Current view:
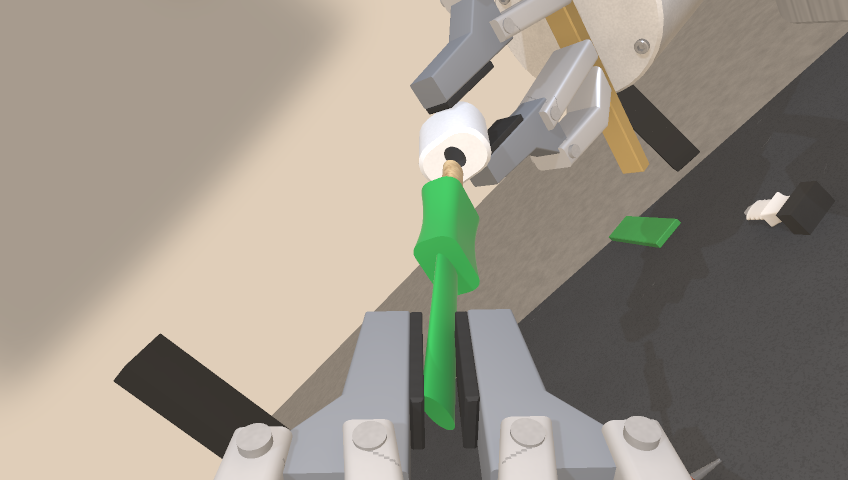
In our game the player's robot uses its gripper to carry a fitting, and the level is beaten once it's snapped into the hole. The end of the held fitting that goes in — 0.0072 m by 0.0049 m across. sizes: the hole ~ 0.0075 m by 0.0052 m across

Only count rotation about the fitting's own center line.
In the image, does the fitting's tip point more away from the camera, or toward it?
away
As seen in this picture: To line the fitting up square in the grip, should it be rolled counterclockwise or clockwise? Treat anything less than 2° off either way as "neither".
clockwise
